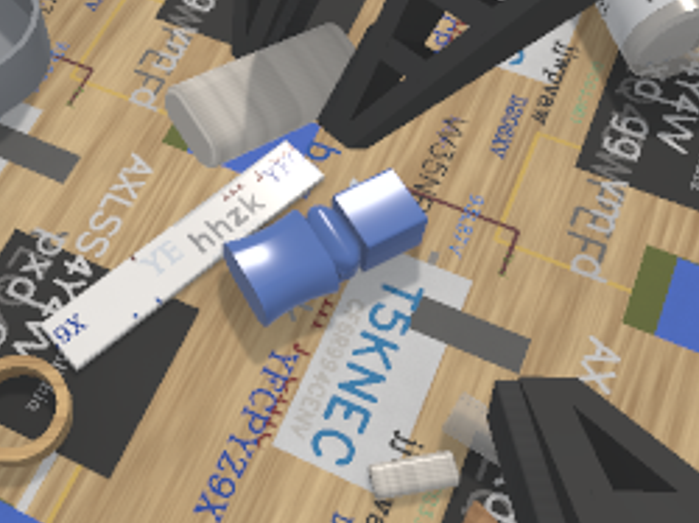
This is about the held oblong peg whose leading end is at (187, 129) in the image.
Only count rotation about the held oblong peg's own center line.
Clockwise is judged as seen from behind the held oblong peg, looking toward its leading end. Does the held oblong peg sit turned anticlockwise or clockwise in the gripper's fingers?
anticlockwise

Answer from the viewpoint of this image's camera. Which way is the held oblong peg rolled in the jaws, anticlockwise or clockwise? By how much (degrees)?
23° clockwise

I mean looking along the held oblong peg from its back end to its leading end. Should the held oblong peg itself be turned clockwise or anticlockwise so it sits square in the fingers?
clockwise
